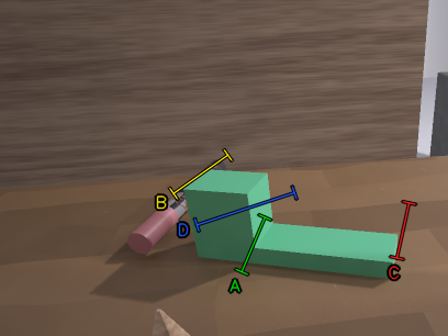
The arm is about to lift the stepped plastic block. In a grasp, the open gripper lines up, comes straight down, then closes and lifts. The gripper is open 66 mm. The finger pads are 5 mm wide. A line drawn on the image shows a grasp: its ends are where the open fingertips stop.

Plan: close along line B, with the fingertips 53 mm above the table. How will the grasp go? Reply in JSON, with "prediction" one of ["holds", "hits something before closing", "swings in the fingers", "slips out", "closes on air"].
{"prediction": "closes on air"}
